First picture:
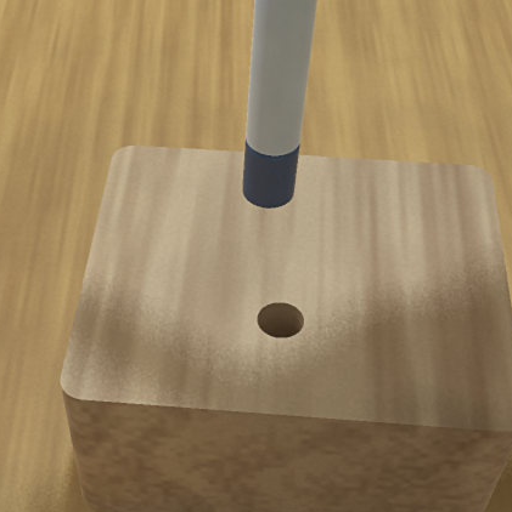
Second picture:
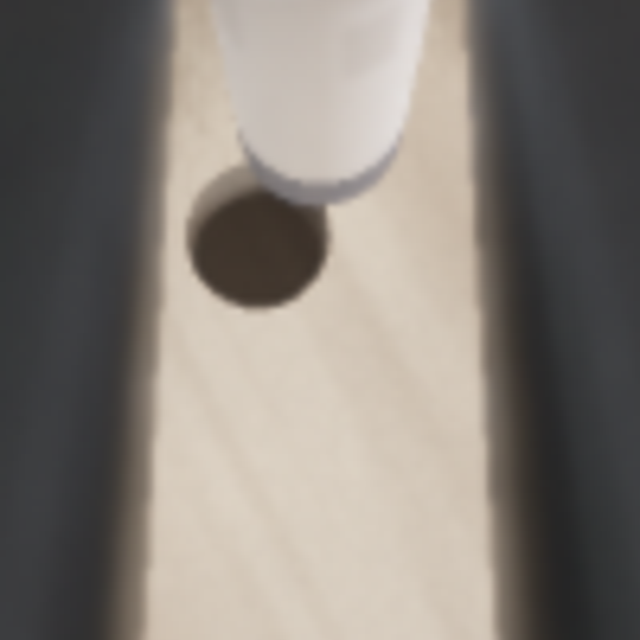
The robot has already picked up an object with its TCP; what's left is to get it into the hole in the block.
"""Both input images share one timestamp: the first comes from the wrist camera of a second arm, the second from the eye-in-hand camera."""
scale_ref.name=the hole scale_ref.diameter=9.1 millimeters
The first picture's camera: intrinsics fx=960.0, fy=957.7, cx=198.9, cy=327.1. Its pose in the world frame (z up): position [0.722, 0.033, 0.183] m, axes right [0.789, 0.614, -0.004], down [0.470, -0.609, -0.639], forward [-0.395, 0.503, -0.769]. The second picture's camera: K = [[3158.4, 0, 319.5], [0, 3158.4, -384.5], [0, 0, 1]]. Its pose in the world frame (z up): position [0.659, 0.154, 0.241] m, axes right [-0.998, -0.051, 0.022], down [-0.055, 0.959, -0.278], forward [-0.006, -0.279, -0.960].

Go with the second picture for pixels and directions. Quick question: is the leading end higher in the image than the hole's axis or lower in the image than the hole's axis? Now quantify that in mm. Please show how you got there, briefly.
Leading end at [320, 125], hole at [258, 235]
Gap along the axis ≈ 33.0 mm
Pushed straight in, it lands at [308, 190]
Its miss has a component of 45.3 px up in the image
Scale that way ≈ 16.27 px/mm
Offset = 45.3 / 16.27 = 2.8 mm
So: Higher, 2.8 mm

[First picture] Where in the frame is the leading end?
[267, 194]

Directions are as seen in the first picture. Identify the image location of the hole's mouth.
[280, 320]

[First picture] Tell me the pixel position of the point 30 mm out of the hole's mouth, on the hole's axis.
[291, 206]

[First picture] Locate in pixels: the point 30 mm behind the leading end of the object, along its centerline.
[282, 39]

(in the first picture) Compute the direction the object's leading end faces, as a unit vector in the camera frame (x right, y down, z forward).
[-0.01, 0.63, 0.78]

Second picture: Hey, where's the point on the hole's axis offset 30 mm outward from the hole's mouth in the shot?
[259, 184]

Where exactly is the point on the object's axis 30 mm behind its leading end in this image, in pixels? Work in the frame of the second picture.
[320, 39]

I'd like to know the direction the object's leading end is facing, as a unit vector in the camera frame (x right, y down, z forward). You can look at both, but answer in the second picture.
[0.00, 0.28, 0.96]

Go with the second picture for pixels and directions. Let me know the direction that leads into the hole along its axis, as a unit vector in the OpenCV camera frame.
[-0.02, 0.28, 0.96]

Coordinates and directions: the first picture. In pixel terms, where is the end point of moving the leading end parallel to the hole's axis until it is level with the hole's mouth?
[259, 322]
